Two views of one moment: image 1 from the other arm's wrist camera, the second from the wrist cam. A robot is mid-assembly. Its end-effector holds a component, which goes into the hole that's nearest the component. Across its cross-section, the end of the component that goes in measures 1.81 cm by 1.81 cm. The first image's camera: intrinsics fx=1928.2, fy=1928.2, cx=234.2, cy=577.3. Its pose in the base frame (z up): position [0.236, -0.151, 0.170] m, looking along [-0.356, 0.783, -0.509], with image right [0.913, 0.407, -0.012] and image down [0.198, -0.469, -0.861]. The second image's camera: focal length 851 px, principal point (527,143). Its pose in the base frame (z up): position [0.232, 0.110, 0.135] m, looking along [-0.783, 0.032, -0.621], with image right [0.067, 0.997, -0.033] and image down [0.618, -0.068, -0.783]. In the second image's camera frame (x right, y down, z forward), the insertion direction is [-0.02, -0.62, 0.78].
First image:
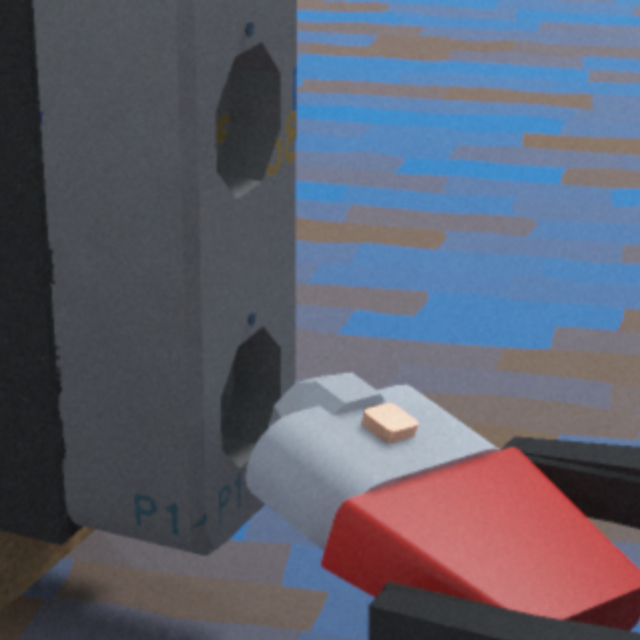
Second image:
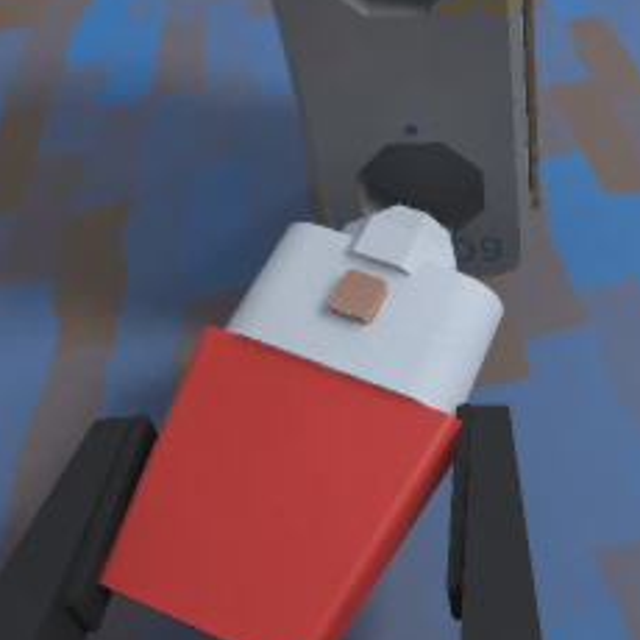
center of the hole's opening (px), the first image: (251,397)
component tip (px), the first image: (297,411)
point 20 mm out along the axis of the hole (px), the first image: (370,422)
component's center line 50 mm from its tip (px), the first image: (535,591)
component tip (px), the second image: (416,228)
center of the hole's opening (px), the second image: (421,192)
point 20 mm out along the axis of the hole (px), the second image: (410,282)
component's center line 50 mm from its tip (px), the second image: (247,550)
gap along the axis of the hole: 8.0 mm
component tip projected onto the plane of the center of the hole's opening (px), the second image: (420,195)
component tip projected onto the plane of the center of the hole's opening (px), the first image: (250,402)
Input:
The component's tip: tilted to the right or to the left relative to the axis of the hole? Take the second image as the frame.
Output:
right
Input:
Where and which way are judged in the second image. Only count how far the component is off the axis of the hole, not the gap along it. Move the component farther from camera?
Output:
No
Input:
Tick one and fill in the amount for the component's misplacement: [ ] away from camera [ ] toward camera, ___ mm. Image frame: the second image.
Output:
Away from camera, 0.7 mm
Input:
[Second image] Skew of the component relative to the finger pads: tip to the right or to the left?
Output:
right
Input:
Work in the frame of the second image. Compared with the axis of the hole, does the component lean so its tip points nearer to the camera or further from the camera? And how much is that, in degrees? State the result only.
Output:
nearer, 16.9 degrees
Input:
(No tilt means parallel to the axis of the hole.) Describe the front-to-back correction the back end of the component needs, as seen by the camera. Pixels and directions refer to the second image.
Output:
Leaning toward the camera
